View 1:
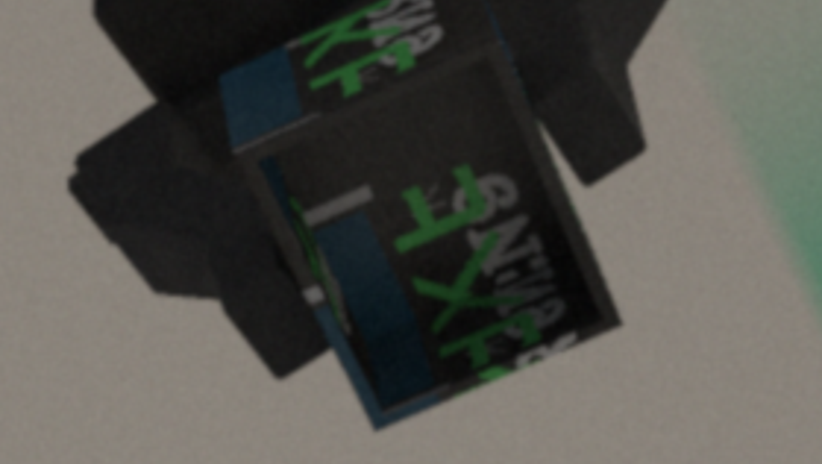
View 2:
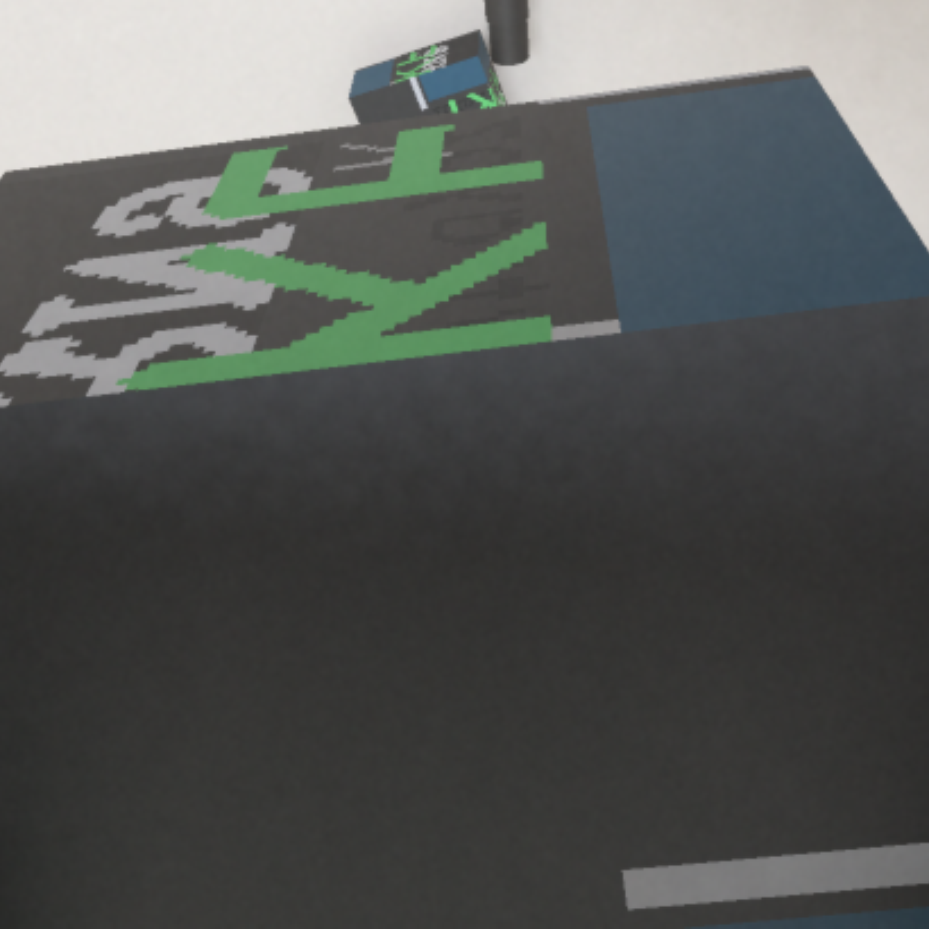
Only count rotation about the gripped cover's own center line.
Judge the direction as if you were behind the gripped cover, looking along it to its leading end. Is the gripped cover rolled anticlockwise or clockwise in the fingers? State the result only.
anticlockwise
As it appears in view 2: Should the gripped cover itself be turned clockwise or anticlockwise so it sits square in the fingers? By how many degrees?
9.7° clockwise
